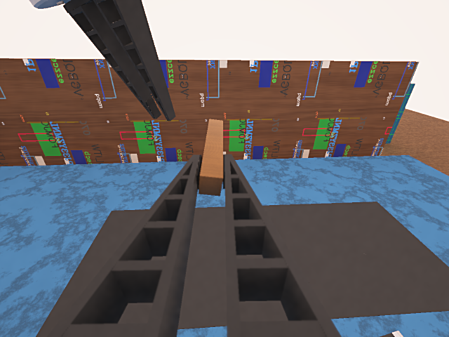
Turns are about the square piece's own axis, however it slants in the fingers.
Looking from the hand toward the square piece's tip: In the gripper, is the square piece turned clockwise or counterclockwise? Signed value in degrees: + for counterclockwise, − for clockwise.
-8
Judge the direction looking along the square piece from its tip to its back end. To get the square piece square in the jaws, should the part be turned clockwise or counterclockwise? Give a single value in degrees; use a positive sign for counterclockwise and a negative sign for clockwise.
-8
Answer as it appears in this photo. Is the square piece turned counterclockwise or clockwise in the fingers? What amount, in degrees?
8° clockwise
